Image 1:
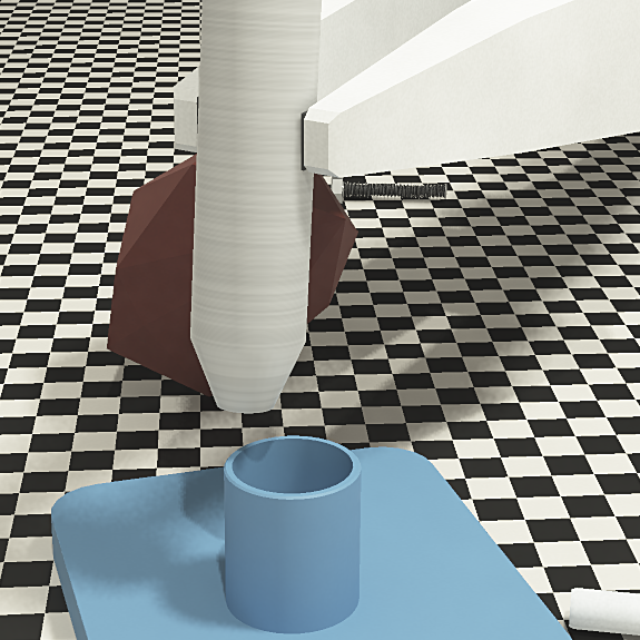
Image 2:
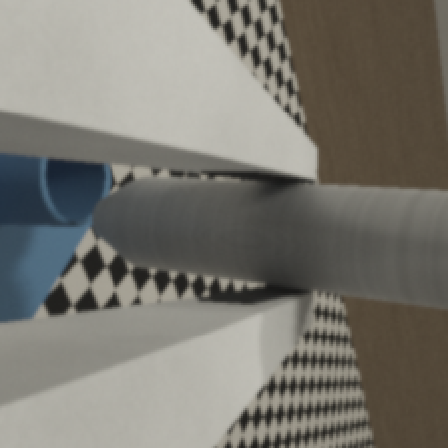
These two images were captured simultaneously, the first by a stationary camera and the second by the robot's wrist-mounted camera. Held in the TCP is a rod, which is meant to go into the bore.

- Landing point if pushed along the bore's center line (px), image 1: [245, 452]
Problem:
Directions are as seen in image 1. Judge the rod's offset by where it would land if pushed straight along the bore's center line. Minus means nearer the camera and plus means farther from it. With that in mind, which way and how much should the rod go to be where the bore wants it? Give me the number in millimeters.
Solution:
-5.8 mm
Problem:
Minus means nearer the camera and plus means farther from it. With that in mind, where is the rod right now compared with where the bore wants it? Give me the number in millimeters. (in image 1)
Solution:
+5.8 mm
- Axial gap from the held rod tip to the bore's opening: 10.2 mm
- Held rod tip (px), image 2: [108, 218]
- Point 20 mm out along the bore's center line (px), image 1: [292, 370]
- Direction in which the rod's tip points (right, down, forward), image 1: [-0.05, 0.99, 0.16]
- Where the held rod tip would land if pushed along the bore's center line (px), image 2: [75, 217]
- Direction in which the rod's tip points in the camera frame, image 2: [-0.86, -0.05, 0.52]
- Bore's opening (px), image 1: [292, 465]
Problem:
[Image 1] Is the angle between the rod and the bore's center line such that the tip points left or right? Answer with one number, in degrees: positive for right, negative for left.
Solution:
-3
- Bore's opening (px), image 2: [76, 175]
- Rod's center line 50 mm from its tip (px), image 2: [271, 233]
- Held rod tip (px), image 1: [245, 405]
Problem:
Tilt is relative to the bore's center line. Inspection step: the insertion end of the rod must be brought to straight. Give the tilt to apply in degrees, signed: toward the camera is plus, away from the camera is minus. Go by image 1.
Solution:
-9°
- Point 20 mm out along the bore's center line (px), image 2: [142, 175]
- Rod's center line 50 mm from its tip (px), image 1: [255, 151]
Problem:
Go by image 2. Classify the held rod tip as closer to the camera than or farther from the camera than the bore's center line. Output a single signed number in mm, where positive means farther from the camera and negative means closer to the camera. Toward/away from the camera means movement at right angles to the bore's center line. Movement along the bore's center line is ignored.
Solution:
-0.3
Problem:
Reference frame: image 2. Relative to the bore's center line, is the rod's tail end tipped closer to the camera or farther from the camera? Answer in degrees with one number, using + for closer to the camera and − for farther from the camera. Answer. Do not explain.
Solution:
9
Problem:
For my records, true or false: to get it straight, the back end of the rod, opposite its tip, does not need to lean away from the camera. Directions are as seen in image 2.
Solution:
False
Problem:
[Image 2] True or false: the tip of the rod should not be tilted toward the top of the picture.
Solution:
True
